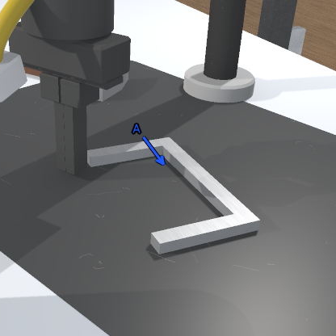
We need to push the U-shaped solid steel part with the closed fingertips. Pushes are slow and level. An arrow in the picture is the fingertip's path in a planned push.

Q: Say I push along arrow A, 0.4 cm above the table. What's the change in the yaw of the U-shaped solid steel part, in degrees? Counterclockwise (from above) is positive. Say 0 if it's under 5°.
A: 0

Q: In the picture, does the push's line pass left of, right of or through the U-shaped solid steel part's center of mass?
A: Through it

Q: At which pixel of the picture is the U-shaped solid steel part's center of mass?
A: [180, 184]

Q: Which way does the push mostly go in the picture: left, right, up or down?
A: down
